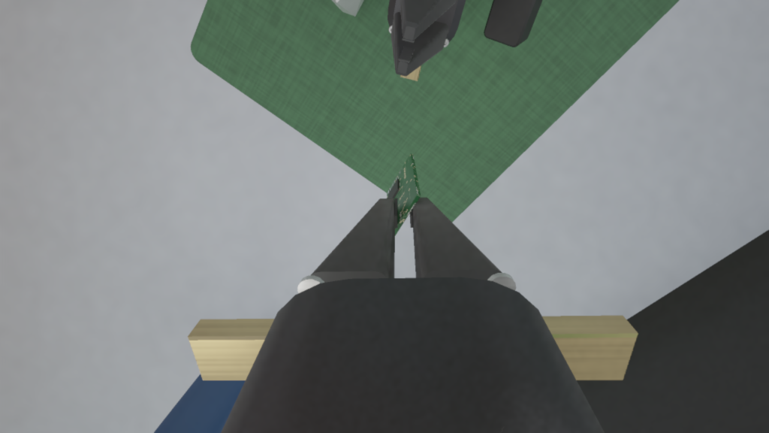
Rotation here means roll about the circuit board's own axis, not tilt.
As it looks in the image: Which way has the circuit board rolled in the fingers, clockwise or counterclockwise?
Clockwise
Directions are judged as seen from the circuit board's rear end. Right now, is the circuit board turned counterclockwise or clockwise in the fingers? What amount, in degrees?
Clockwise, 31.0°
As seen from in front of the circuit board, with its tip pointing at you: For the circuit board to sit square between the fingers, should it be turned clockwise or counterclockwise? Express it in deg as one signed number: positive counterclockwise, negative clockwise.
-31.0
